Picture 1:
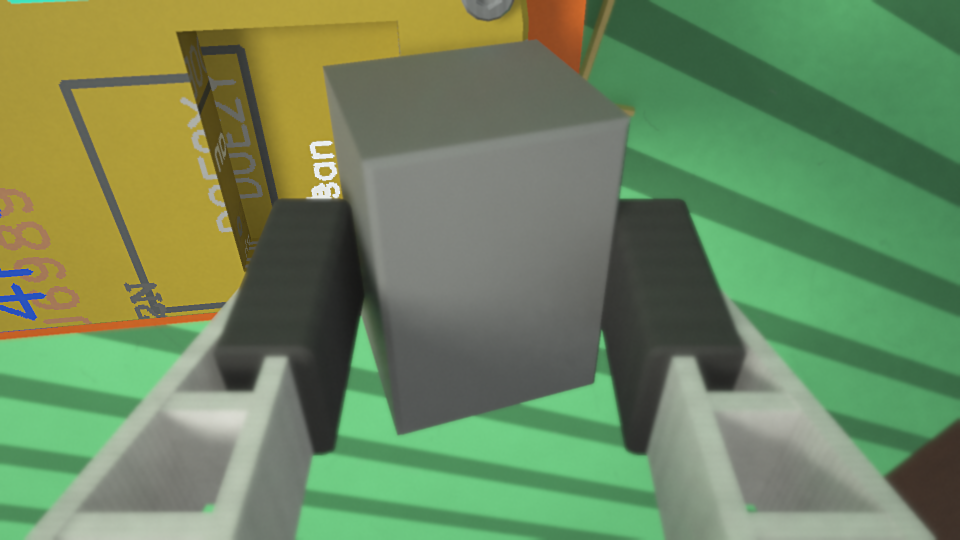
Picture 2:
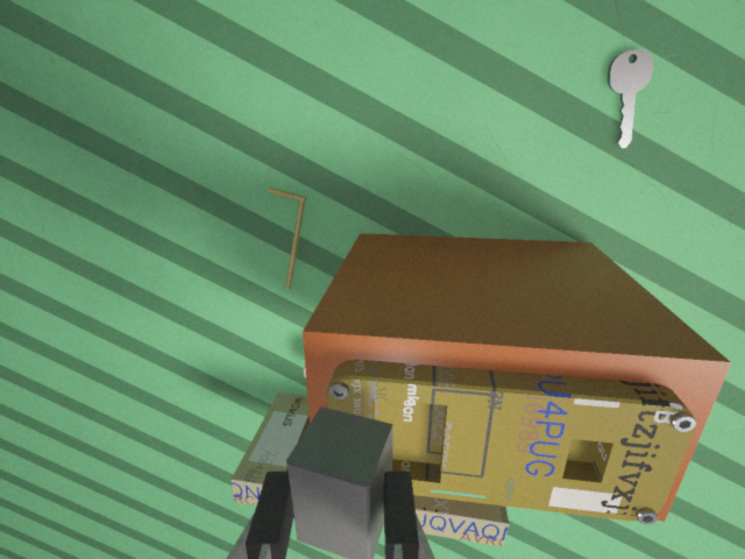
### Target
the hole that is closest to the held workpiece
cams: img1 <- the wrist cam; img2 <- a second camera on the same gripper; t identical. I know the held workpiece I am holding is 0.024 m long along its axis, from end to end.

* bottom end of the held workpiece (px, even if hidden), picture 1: [439, 185]
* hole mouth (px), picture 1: [312, 160]
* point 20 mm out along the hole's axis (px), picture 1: [303, 248]
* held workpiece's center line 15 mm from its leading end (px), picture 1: [475, 249]
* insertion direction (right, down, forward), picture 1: [-0.14, -0.62, 0.77]
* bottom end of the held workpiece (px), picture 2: [357, 453]
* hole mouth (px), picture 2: [407, 442]
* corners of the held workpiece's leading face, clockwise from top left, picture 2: [323, 407], [391, 423], [390, 496], [328, 478]
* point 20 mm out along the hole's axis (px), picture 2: [403, 491]
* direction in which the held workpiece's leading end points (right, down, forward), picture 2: [0.32, -0.40, 0.86]
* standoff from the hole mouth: 7.8 mm
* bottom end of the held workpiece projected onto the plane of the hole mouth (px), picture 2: [361, 436]
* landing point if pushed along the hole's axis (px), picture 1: [434, 156]
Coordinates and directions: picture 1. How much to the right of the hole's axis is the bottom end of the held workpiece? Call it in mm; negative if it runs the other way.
16.6
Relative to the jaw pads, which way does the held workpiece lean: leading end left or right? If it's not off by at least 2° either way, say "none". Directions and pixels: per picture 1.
left
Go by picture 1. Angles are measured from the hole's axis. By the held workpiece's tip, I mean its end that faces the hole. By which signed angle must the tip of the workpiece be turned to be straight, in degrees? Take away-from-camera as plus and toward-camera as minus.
-2°
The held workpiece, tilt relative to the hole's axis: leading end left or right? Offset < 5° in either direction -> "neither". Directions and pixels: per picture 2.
right
